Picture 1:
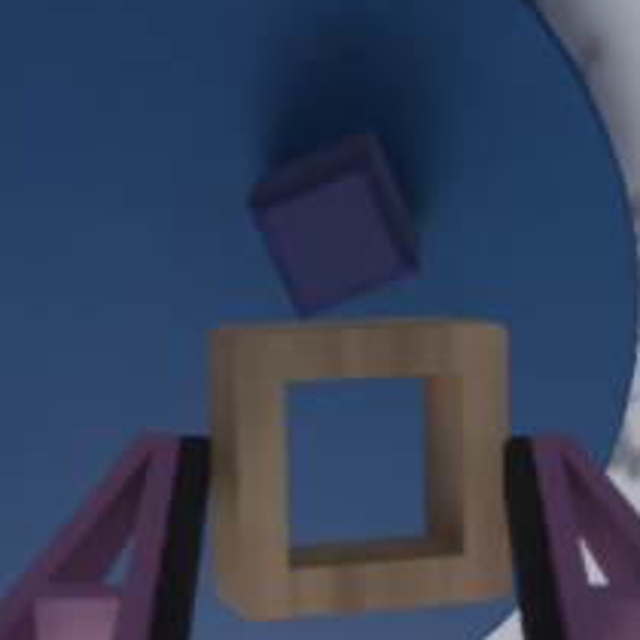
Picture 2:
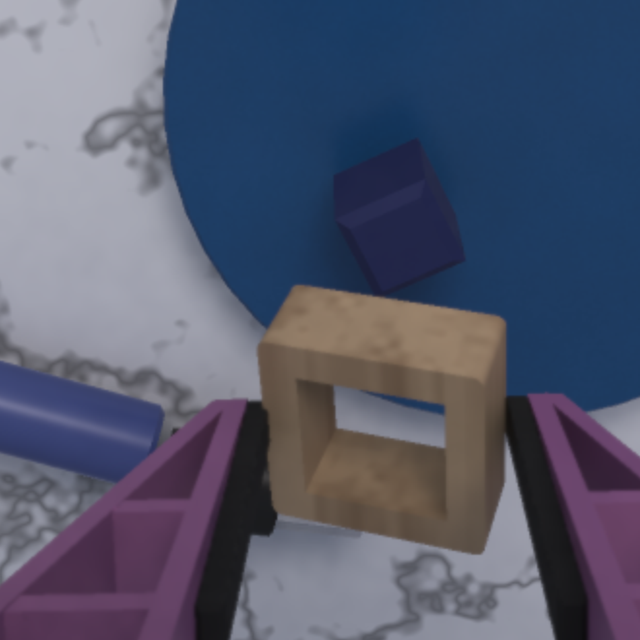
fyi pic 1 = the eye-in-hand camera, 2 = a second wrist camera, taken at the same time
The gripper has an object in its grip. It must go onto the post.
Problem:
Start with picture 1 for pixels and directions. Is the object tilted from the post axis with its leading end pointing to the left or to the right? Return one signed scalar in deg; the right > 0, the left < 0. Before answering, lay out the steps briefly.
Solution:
Leading end at (339, 453)
10 mm back along its center line: (377, 470)
If it were straight, that would be at (334, 491)
The difference has a component of 42.9 px to the right
At about 12.76 px/mm, that's 42.9 / 12.76 = 3.4 mm
Its rear end leans asin(3.4 / 10) = 20° that way, so its leading end points to the left
So: -20

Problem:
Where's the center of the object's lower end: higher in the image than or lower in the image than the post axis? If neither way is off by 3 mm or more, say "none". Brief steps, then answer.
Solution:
Leading end at (339, 453), post at (332, 239)
Gap along the axis ≈ 50.0 mm
Pushed straight on, it lands at (358, 316)
Its miss has a component of 76.5 px toward the bottom of the picture
Scale that way ≈ 9.24 px/mm
Offset = 76.5 / 9.24 = 8.3 mm
So: lower

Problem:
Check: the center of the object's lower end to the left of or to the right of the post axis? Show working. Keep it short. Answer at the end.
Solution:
Leading end at (339, 453), post at (332, 239)
Gap along the axis ≈ 50.0 mm
Pushed straight on, it lands at (358, 316)
Its miss has a component of 25.8 px to the right
Scale that way ≈ 9.44 px/mm
Offset = 25.8 / 9.44 = 2.7 mm
So: right

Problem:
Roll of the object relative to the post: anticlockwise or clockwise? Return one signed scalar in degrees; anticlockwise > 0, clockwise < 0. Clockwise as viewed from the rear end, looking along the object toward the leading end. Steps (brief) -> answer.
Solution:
Across its leading end, its midline runs from (337, 319) to (342, 586)
Matched to the post, that would run from (284, 333) to (393, 570)
So it's rolled about 24° clockwise
So: -24

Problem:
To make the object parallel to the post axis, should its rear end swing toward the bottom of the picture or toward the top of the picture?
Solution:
down
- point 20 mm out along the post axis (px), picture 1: (323, 279)
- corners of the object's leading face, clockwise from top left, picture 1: (205, 325), (463, 314), (467, 575), (212, 597)
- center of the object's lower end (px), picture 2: (400, 385)
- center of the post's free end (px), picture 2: (401, 245)
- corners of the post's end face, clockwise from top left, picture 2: (349, 229), (420, 197), (452, 261), (382, 291)
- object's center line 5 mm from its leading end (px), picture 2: (386, 418)
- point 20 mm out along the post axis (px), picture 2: (410, 314)
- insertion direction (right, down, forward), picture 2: [-0.05, -0.32, 0.95]
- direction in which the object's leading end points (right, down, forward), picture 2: [0.29, -0.45, 0.85]
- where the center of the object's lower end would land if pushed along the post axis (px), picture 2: (380, 191)
